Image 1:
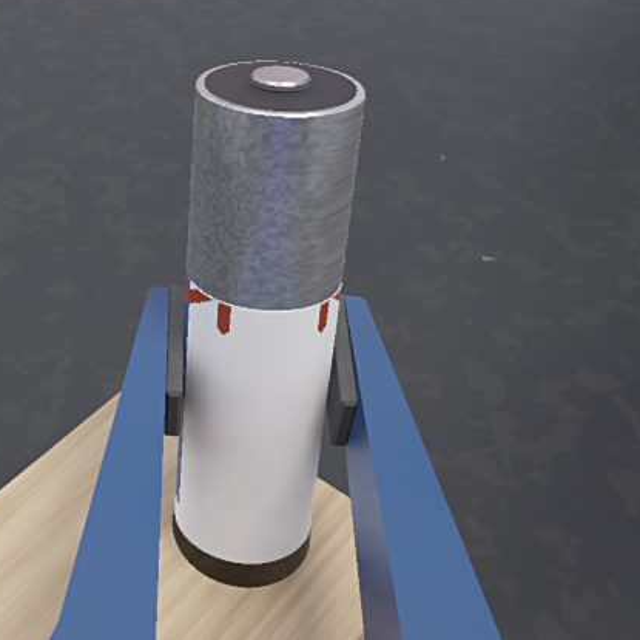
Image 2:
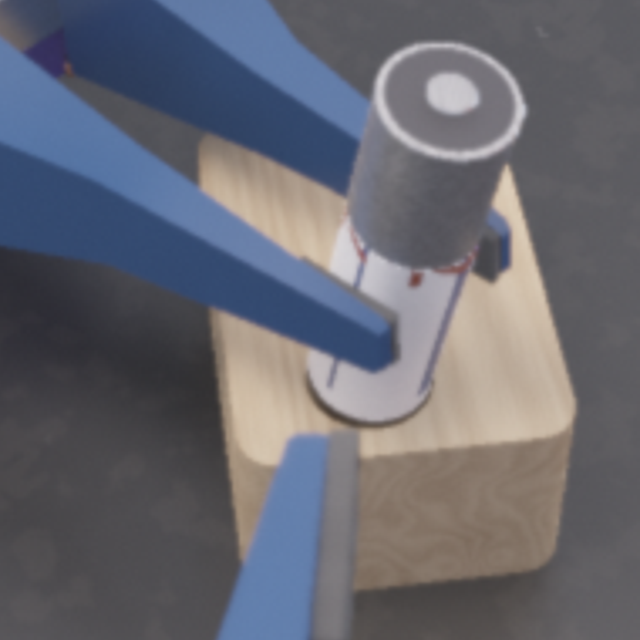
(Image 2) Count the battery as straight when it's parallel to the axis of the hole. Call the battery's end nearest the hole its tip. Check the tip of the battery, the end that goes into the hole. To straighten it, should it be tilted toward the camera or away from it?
Toward the camera

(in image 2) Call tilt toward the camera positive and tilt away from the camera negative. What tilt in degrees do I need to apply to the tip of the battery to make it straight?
+7°

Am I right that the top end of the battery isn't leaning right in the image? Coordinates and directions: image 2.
No
